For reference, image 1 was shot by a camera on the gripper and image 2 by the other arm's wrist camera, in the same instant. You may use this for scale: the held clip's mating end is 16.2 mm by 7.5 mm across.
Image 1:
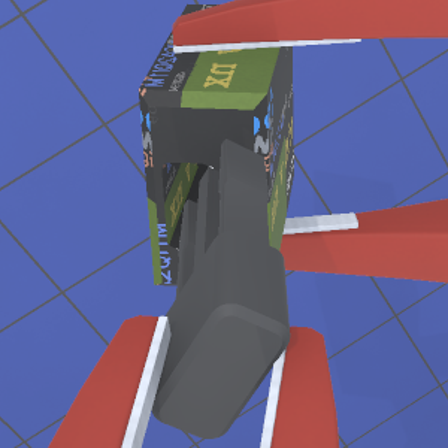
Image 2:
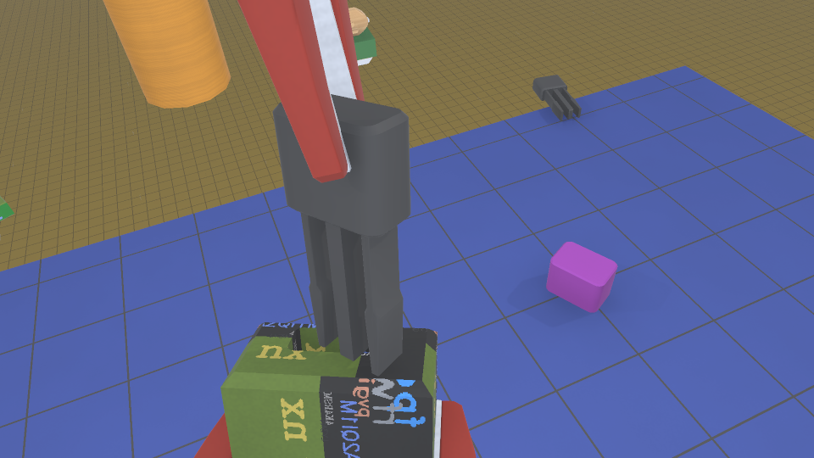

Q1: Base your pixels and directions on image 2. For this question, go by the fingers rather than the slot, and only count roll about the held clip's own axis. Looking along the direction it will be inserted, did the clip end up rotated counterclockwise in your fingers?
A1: No
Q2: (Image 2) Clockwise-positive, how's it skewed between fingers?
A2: +31°
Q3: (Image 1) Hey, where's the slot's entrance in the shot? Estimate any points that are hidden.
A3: (188, 206)
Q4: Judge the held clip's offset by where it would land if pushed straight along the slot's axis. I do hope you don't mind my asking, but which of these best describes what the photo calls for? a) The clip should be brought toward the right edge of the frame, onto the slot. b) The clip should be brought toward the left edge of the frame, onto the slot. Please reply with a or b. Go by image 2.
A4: b
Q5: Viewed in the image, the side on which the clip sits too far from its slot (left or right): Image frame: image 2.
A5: Right
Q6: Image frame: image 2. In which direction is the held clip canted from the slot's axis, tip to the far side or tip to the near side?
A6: Far side
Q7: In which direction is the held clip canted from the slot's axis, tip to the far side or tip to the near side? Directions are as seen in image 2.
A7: Far side
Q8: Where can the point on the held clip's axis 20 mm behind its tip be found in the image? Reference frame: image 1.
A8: (222, 251)
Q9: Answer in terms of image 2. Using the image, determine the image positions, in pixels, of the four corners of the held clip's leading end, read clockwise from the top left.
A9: (318, 344), (344, 323), (403, 352), (378, 376)
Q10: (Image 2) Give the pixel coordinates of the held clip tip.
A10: (360, 348)
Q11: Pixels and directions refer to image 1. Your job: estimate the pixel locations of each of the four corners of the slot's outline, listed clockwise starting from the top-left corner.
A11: (161, 162), (210, 163), (214, 249), (167, 247)
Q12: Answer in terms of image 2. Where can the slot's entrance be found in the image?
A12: (332, 339)
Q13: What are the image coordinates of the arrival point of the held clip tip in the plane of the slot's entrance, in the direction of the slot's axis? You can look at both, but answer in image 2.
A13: (360, 361)
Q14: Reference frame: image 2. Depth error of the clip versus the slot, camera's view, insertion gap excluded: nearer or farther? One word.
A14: nearer
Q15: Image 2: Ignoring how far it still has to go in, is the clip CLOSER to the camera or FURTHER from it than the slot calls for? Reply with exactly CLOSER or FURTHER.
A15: CLOSER
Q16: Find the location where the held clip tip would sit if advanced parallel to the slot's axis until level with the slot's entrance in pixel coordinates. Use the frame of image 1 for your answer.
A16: (226, 172)
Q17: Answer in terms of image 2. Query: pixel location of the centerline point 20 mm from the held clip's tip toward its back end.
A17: (352, 260)
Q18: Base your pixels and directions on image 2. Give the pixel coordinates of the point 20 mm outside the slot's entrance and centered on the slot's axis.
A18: (326, 250)
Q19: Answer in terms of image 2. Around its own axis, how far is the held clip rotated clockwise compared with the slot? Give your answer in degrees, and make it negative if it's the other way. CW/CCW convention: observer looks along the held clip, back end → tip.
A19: 31
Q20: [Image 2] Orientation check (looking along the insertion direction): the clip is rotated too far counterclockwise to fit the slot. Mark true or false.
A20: False
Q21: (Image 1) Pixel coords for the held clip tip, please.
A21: (224, 182)
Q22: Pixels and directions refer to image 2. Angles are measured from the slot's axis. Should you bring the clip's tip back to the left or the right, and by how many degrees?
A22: The left, 2°
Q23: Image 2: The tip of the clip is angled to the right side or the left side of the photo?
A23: It is angled to the right side.
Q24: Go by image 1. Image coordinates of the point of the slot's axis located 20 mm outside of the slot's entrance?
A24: (163, 276)
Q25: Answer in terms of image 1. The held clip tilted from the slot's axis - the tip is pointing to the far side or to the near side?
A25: Far side
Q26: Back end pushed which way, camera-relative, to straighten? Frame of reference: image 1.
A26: Away from the camera.
